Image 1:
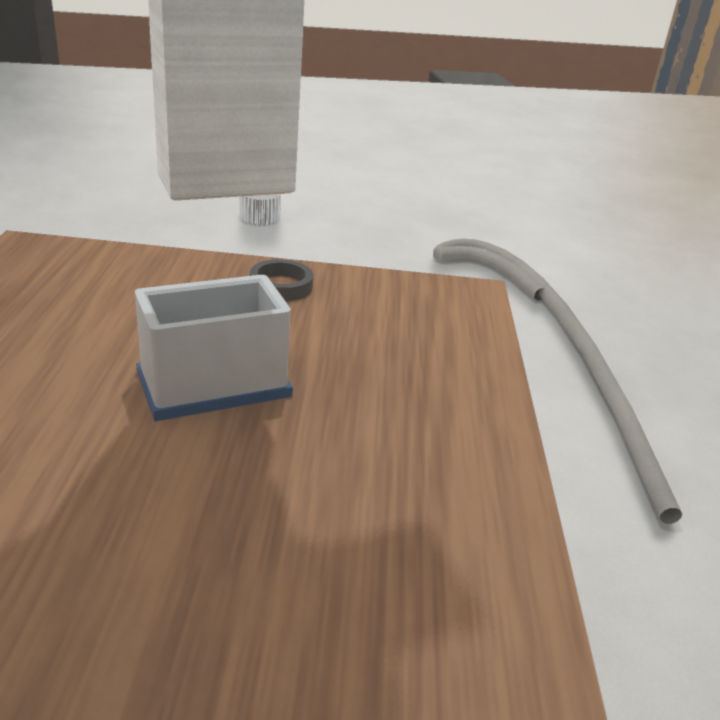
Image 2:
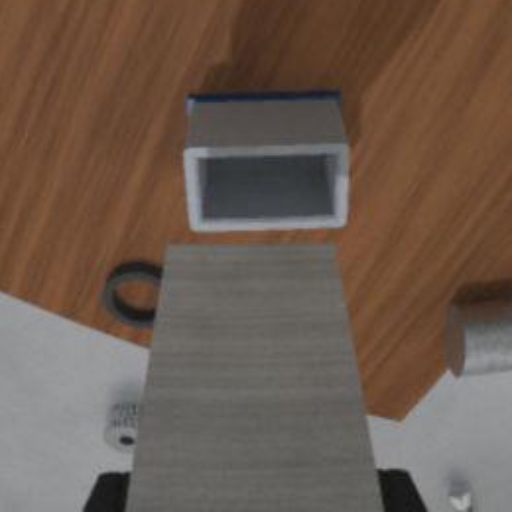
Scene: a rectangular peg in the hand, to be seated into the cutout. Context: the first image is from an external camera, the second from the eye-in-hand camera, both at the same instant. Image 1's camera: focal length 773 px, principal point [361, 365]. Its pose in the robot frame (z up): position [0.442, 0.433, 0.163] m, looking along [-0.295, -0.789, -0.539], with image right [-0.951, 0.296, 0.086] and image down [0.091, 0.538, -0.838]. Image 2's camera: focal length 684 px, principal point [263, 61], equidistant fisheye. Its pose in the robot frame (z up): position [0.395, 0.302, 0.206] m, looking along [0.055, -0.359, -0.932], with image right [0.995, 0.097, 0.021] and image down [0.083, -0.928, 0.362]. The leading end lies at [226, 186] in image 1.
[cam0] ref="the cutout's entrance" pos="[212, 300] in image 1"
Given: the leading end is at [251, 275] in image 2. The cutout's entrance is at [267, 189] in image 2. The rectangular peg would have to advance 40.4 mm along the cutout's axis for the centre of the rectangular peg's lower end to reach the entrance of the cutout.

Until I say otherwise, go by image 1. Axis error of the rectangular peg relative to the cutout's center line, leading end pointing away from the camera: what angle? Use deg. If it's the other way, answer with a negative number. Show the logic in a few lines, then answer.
Leading end at [226, 186]
50 mm back along its center line: [225, 15]
If it were straight, that would be at [225, 15]
The difference has a component of 0.6 px closer to the camera
At about 0.61 px/mm, that's 0.6 / 0.61 = 1.0 mm
Its tail end leans asin(1.0 / 50) = 1° that way, so its leading end points farther from the camera
Final answer: 1

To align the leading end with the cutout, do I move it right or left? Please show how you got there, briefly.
Leading end at [226, 186], cutout at [212, 300]
Gap along the axis ≈ 40.4 mm
Pushed straight in, it lands at [227, 299]
Its miss has a component of 14.9 px right
Scale that way ≈ 2.96 px/mm
Offset = 14.9 / 2.96 = 5.0 mm
Final answer: Left

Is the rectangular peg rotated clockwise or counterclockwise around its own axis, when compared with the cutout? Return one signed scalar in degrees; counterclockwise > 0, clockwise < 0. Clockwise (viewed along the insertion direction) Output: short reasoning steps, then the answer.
Across its leading end, its midline runs from [168, 189] to [281, 183]
Matched to the cutout, that would run from [168, 190] to [281, 182]
So it's rolled about 1° clockwise
Final answer: -1
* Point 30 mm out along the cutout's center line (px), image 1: [210, 217]
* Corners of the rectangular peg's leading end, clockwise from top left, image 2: [173, 245], [328, 243], [324, 301], [178, 302]
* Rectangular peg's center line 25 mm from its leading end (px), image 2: [252, 346]
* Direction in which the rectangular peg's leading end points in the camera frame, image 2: [-0.02, -0.35, 0.94]
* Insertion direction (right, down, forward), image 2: [-0.02, -0.36, 0.93]
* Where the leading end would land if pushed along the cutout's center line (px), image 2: [250, 188]

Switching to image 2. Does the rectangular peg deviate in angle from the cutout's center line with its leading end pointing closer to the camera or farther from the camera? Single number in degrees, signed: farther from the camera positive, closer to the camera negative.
1
